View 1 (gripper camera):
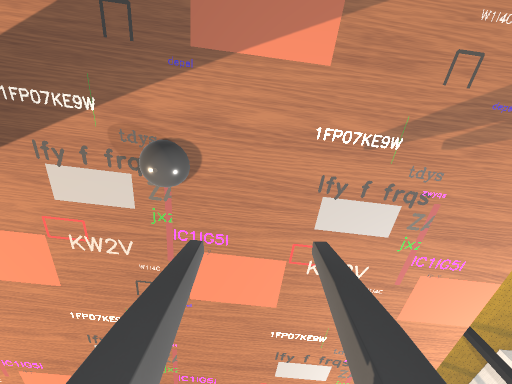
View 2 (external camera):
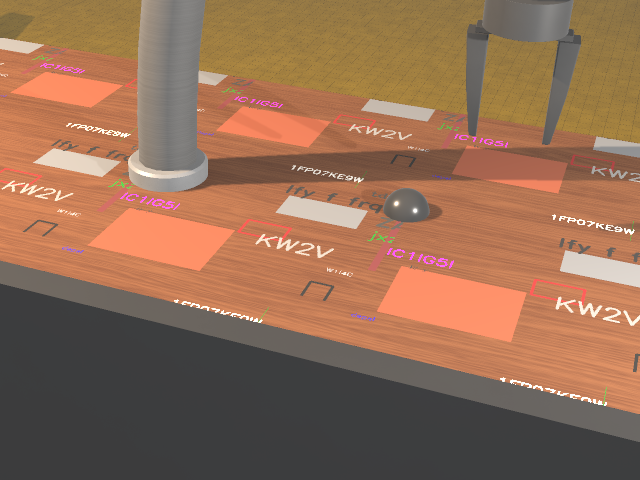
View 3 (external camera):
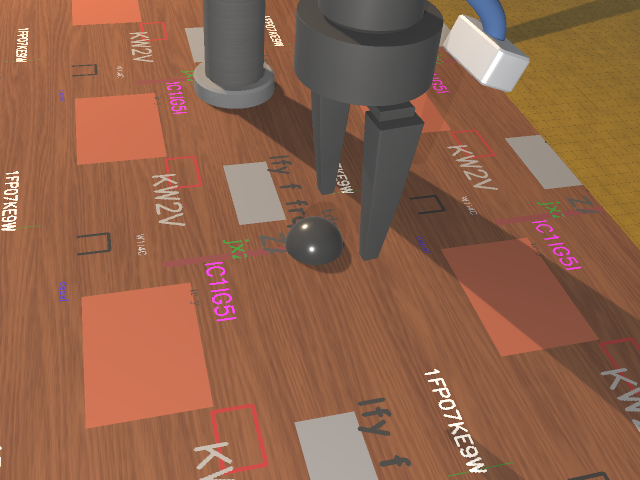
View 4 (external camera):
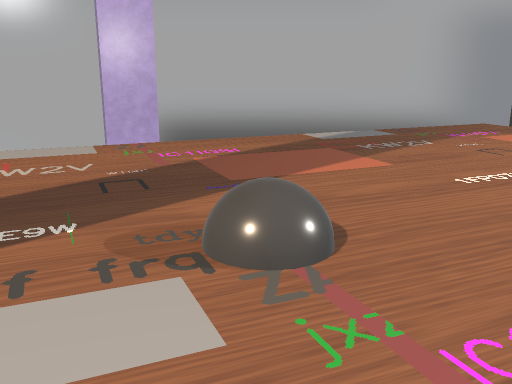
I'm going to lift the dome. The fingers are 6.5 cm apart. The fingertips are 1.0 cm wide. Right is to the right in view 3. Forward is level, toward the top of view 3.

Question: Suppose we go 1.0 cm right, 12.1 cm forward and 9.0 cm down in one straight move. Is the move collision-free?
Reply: Yes.
